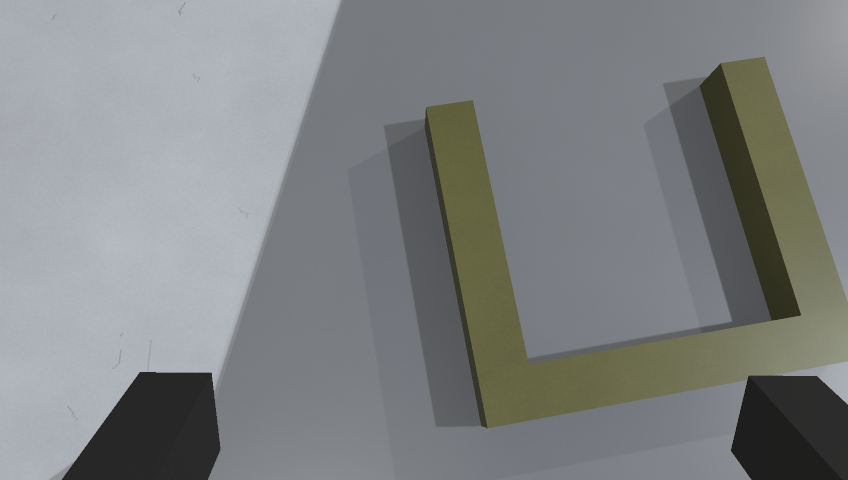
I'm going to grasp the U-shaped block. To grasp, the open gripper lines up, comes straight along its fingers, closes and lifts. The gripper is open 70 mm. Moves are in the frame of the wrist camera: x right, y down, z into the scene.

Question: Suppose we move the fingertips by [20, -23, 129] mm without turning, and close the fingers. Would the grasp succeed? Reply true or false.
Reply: true
